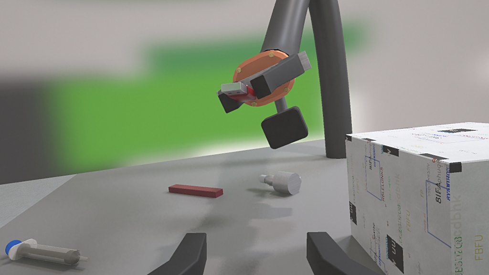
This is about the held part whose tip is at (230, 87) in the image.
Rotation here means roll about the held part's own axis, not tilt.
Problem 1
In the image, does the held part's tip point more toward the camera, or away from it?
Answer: Toward
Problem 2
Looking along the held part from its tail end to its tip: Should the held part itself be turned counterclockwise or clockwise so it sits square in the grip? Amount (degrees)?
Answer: Clockwise, 17.5°
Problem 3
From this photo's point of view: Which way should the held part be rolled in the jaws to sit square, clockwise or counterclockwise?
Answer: Counterclockwise
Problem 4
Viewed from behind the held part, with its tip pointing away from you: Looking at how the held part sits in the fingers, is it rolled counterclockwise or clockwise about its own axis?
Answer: Counterclockwise
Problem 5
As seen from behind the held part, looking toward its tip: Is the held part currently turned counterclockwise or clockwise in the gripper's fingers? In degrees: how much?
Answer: Counterclockwise, 17.5°
